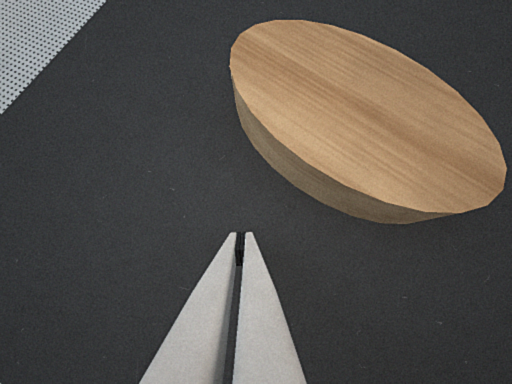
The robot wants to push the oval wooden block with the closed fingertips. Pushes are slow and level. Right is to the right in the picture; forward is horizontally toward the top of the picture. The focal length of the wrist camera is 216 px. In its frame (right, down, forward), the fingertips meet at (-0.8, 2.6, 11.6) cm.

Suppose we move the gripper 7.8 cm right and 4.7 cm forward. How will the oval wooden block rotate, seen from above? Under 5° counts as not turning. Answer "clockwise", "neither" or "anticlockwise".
anticlockwise
